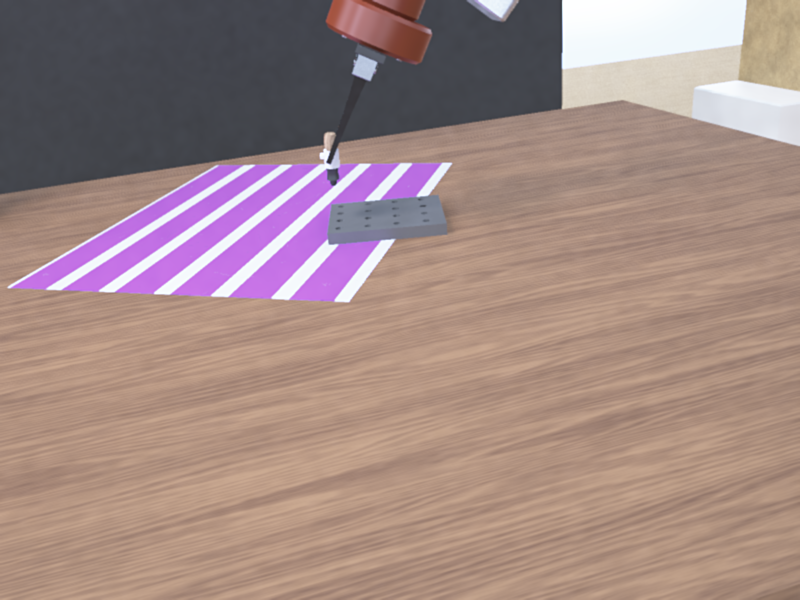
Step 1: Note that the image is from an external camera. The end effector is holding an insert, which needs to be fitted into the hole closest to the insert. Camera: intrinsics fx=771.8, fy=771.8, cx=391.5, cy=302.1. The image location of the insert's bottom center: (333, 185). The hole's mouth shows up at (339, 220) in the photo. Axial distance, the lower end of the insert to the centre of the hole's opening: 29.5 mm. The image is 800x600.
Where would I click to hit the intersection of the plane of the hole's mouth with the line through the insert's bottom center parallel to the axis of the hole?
(337, 219)
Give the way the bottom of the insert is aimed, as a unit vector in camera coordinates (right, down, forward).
[0.03, 0.88, 0.48]
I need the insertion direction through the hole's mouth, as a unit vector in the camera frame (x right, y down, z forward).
[0.08, 0.91, 0.42]
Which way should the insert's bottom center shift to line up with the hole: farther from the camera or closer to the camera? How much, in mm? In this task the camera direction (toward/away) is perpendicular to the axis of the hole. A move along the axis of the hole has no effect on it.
Unclear from this view: probably between 8.0 mm closer and 3.0 mm farther. I'd look again from closer, or from another side.
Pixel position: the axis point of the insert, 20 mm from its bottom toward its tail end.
(332, 161)
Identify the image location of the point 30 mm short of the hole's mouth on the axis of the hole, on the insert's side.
(335, 185)
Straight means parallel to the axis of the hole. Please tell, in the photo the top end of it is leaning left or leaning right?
right
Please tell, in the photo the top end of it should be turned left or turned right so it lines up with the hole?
left
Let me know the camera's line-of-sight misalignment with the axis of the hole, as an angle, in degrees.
72
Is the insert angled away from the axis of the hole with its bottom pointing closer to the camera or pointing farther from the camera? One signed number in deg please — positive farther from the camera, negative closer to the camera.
4
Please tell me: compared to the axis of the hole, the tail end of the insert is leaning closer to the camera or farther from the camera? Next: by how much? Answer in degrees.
4° closer
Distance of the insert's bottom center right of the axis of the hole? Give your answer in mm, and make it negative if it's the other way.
-1.6
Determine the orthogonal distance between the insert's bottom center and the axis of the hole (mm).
3.7
